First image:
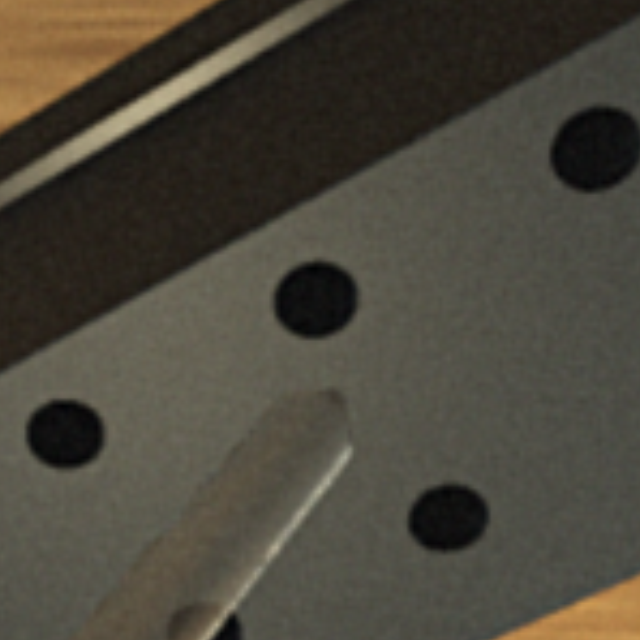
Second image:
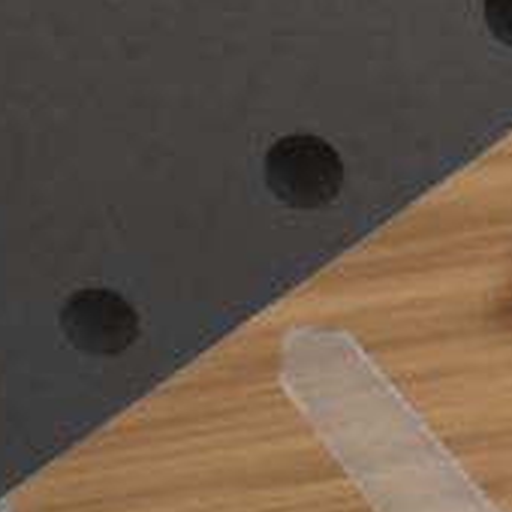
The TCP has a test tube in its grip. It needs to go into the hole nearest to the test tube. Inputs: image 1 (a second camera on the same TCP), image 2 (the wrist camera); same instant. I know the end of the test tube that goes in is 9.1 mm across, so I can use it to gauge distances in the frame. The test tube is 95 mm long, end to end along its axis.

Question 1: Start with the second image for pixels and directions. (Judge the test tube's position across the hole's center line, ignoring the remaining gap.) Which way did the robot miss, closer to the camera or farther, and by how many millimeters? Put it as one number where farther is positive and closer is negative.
+4.7 mm
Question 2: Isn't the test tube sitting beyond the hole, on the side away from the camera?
Yes
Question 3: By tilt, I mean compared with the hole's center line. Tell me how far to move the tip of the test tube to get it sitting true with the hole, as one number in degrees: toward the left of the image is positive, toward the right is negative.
-22°
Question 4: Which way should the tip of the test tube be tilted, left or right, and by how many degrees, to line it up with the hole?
Right, 22 degrees
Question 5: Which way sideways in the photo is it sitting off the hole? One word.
right
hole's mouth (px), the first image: [315, 300]
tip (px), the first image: [336, 399]
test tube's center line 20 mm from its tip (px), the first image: [263, 487]
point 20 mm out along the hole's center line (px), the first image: [323, 382]
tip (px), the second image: [293, 333]
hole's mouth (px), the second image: [303, 171]
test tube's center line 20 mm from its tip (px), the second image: [359, 415]
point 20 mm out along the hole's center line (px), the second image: [295, 242]
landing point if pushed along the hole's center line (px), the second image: [307, 208]
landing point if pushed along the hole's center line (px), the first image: [321, 261]
